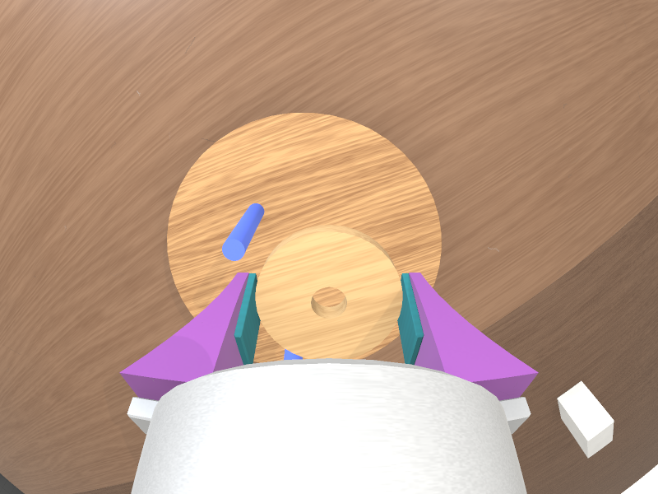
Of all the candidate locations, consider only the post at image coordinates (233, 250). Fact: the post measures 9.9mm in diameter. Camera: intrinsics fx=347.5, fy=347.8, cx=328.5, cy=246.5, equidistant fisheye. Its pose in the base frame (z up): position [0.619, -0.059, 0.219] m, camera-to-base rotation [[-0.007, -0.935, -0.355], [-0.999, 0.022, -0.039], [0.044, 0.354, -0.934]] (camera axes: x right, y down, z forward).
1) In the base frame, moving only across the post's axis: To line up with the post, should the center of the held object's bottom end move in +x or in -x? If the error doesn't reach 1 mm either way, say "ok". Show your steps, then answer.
Move right ≈ -38.0 mm, along [-0.28, -0.96, 0.00]
Move away from the camera ≈ 8.2 mm, along [-0.96, 0.28, 0.00]
x: -38.0 × -0.28 + 8.2 × -0.96 = 2.8 mm
Answer: +x
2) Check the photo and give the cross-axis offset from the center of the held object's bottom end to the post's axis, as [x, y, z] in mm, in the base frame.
[2.7, 38.7, 0.0]
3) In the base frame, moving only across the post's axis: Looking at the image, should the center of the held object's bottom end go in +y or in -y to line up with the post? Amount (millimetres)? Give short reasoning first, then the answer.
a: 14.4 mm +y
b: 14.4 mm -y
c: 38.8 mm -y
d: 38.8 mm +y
Move right ≈ -38.0 mm, along [-0.28, -0.96, 0.00]
Move away from the camera ≈ 8.2 mm, along [-0.96, 0.28, 0.00]
y: -38.0 × -0.96 + 8.2 × 0.28 = 38.8 mm
Answer: d
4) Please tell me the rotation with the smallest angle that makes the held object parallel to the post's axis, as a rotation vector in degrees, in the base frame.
[3, -1, 0]
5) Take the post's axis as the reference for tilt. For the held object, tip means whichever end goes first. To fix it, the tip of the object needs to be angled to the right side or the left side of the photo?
It needs to be angled to the left side.
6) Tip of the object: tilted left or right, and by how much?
Right by 3°
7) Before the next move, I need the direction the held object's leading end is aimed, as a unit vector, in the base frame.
[-0.02, -0.04, -1.00]
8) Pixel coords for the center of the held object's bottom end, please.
(329, 292)
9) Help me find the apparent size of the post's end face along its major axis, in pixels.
23
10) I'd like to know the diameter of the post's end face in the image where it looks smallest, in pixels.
21
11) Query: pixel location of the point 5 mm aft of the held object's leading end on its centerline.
(329, 299)
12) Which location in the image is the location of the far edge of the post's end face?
(231, 260)
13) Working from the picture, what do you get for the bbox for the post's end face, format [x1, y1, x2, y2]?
[222, 239, 244, 260]
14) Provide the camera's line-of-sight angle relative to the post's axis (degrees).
25
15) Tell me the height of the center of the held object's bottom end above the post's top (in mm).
33.6
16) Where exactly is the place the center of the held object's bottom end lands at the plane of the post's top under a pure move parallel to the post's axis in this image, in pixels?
(325, 254)
